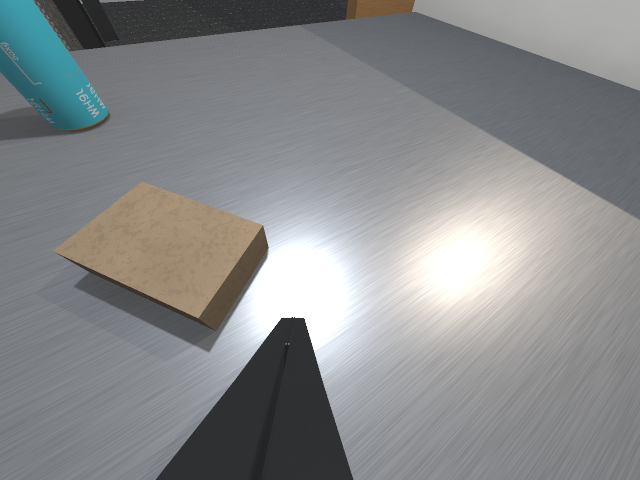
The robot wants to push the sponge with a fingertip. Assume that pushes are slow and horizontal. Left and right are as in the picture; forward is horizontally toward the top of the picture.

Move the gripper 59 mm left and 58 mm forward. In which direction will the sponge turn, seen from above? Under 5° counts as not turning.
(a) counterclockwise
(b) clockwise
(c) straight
a

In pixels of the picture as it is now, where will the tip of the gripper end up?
(214, 243)
